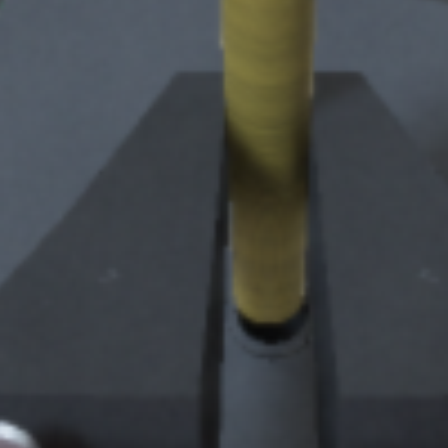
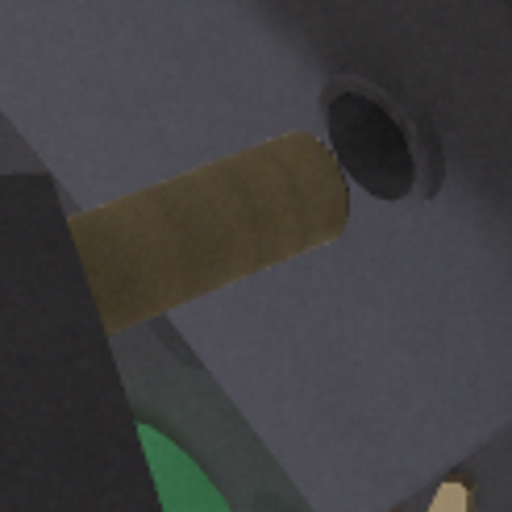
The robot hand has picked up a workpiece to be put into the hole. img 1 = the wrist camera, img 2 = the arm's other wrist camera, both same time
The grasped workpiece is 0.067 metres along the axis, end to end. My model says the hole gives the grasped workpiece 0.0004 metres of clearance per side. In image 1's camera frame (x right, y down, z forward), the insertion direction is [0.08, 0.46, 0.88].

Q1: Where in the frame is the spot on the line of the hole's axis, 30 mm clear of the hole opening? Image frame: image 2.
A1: (90, 333)

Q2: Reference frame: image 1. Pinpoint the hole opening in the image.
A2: (272, 310)

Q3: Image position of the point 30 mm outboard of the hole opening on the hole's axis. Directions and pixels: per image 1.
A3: (252, 222)

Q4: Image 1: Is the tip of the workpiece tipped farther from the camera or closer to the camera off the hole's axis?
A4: Closer

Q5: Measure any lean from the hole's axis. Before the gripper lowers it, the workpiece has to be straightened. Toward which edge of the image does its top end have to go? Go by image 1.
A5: Left

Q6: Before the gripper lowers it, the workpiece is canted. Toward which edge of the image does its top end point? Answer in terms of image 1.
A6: Right

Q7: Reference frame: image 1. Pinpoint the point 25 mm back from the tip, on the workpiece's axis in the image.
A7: (268, 191)

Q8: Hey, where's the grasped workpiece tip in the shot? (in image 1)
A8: (268, 295)

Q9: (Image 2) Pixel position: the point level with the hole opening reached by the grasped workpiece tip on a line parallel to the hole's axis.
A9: (371, 148)

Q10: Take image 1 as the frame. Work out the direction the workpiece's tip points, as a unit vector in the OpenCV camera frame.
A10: [0.00, 0.60, 0.80]

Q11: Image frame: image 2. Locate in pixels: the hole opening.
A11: (369, 147)

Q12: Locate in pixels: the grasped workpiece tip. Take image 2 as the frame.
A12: (321, 182)

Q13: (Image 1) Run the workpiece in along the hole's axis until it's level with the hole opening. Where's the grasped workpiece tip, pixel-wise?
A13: (272, 311)
